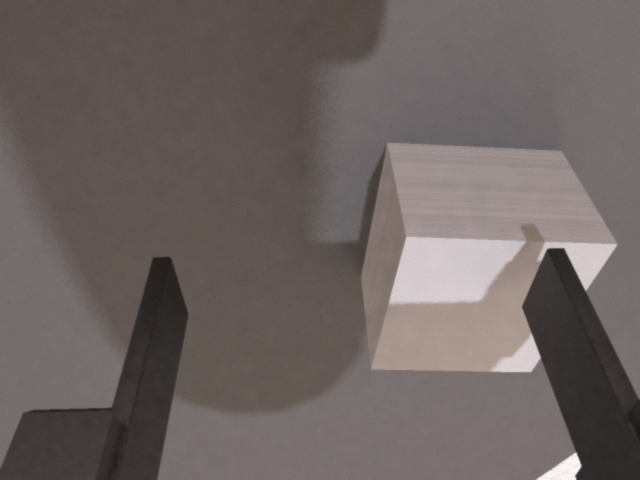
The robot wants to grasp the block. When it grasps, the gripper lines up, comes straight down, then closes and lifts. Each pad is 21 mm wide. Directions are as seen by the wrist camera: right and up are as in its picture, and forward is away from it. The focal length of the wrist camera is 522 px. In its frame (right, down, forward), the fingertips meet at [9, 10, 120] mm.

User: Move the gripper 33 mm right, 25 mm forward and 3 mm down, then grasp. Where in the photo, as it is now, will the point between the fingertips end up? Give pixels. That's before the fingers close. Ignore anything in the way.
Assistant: [468, 288]

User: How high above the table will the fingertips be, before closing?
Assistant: 30 mm

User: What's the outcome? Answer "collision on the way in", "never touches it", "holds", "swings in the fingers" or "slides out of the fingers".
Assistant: holds

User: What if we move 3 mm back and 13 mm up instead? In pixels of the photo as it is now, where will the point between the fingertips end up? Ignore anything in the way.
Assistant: [358, 228]

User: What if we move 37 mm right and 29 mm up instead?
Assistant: [520, 159]
